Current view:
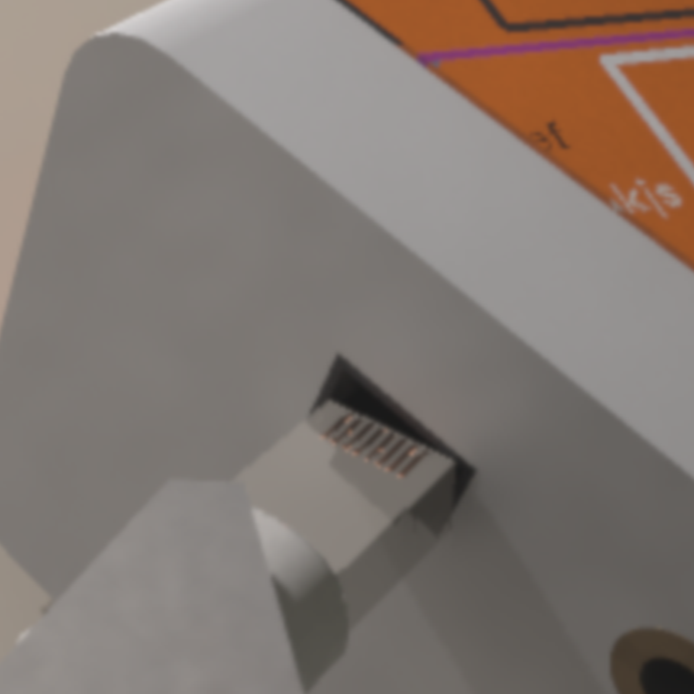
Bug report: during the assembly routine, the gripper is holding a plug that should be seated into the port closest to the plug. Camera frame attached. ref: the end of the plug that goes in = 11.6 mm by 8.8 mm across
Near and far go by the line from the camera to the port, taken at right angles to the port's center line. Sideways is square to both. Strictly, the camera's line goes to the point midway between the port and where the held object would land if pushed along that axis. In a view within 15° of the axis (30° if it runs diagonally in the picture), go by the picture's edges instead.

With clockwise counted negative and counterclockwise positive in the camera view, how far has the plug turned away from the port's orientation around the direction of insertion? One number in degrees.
+20°
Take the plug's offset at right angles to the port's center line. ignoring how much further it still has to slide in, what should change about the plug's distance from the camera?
make it closer
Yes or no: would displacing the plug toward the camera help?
Yes
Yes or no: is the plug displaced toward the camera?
No
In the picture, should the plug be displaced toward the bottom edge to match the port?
No
